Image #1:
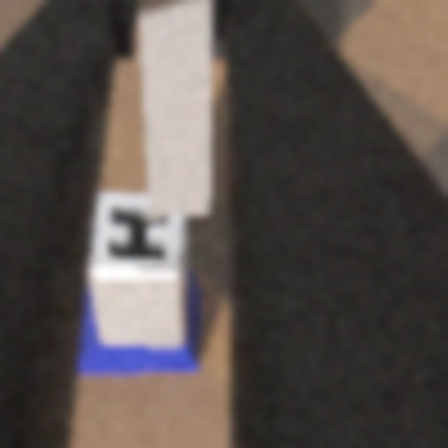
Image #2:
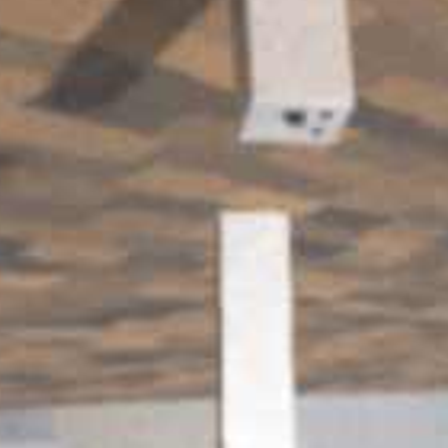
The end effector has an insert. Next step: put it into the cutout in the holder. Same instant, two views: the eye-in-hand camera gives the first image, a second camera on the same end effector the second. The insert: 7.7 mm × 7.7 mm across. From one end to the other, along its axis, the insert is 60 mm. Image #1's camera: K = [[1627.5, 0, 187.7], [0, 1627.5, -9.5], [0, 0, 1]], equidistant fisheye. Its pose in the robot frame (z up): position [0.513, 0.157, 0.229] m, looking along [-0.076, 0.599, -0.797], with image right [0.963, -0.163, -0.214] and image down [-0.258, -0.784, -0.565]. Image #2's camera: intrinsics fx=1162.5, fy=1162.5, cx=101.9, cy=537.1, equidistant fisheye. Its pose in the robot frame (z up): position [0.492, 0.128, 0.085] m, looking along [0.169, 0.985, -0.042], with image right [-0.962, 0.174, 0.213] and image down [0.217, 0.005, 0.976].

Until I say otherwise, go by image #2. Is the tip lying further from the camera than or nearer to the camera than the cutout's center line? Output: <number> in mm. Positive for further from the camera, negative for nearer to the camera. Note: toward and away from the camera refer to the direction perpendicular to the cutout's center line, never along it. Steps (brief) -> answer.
Image #2: tip at [250, 219], cutout at [293, 124]
Image #1: tip at [179, 190], cutout at [137, 232]
Let g be the gap along the axis, d the offset away from image #2's camera, and s the offset to the right in image #2
s ≈ -5.9 mm
In image #2 it looks 11.3 mm out along the axis: 0.92 g + 0.39 d + 0.01 s = 11.3
In image #1 it looks 5.1 mm out along the axis: 0.44 g + 0.9 d - 0.05 s = 5.1
Solving: g = 12.7 mm, d = -0.9 mm
Final answer: -0.9
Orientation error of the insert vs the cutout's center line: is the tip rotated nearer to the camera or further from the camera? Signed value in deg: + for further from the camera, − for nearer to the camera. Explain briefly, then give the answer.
If it were straight, the insert would be seen about 72° from end-on
It's seen about 78° from end-on
Its tail end leans 78 - 72 = 6° further from the camera, so its tip points nearer to the camera
Final answer: -6
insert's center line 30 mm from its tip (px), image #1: [176, 44]
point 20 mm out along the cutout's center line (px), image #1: [132, 163]
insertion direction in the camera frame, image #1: [0.01, 0.57, 0.82]
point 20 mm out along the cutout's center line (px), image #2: [301, 278]
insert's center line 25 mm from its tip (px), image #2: [253, 427]
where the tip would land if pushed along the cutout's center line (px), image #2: [245, 122]
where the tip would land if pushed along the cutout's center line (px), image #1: [181, 233]
